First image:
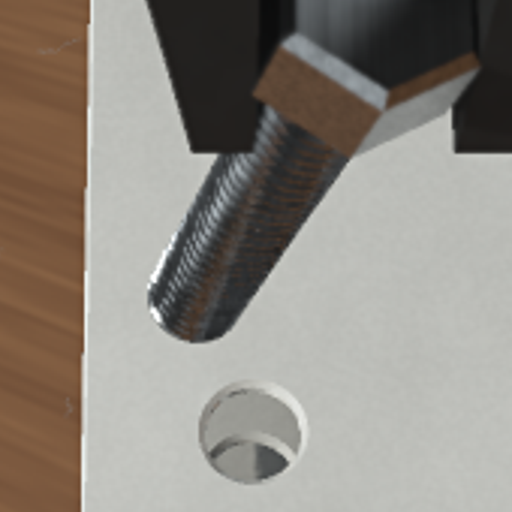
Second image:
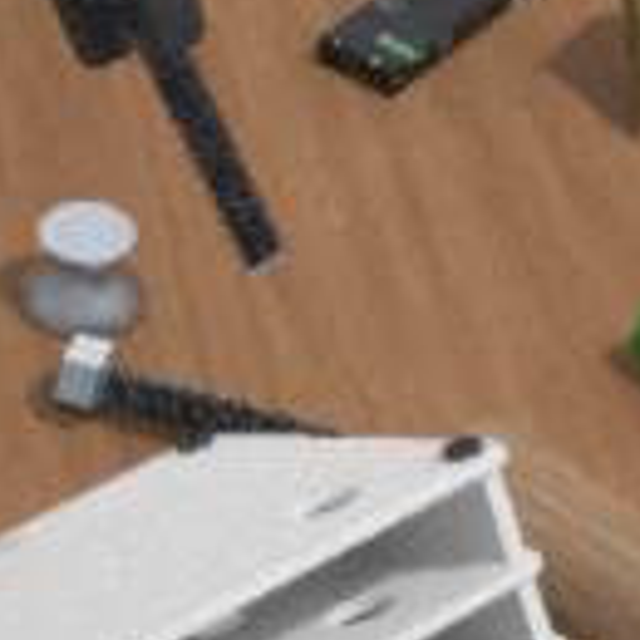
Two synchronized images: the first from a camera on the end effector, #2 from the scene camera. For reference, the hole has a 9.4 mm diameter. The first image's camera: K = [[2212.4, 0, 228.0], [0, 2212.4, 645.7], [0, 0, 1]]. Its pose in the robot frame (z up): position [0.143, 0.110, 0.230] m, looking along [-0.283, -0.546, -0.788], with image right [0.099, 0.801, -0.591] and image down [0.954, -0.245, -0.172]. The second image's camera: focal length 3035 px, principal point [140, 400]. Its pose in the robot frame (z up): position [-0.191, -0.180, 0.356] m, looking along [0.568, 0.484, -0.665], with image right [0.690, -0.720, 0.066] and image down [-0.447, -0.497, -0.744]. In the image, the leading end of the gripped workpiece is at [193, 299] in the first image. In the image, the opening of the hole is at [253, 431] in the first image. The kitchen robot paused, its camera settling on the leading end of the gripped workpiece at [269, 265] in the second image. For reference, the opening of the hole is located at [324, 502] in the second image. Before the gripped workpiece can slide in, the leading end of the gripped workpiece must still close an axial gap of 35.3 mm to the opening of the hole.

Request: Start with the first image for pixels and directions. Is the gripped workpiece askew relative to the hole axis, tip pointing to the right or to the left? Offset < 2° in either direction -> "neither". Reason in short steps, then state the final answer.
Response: Tip at [193, 299]
30 mm back along its center line: [291, 142]
If it were straight, that would be at [186, 138]
The difference has a component of 105.1 px to the right
At about 14.72 px/mm, that's 105.1 / 14.72 = 7.1 mm
Its tail end leans asin(7.1 / 30) = 14° that way, so its tip points to the left
Final answer: Left
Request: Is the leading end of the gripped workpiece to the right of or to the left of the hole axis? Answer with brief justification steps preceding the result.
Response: Tip at [193, 299], hole at [253, 431]
Gap along the axis ≈ 35.3 mm
Pushed straight in, it lands at [199, 432]
Its miss has a component of 54.3 px to the left
Scale that way ≈ 10.35 px/mm
Offset = 54.3 / 10.35 = 5.2 mm
Final answer: Left
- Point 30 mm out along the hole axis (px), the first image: [257, 321]
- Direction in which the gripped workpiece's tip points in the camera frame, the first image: [-0.24, 0.21, 0.95]
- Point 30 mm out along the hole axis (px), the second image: [258, 303]
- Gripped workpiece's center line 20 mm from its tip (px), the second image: [204, 134]
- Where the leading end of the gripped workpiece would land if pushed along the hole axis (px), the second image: [347, 502]
